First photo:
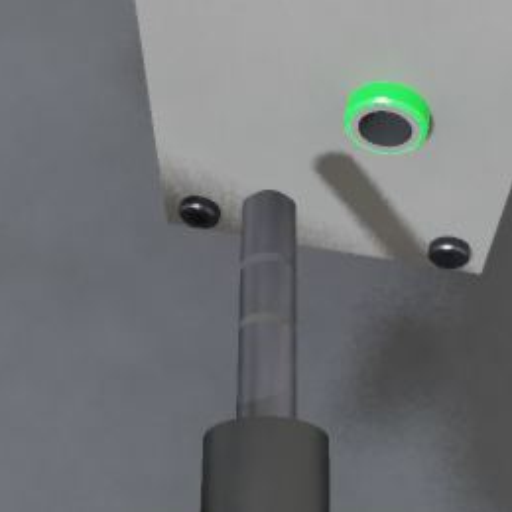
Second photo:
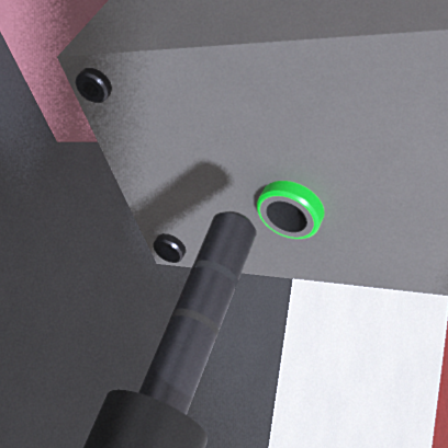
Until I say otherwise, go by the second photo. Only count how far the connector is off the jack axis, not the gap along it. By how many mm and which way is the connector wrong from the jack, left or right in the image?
6.1 mm left
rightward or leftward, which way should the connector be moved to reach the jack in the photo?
rightward
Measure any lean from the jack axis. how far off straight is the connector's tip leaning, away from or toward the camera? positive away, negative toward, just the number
-8°
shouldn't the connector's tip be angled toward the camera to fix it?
no
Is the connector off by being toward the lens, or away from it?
Toward the lens, 10.2 mm.
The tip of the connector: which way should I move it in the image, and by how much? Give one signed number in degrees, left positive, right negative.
-6°
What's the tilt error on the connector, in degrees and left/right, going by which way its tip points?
6° left
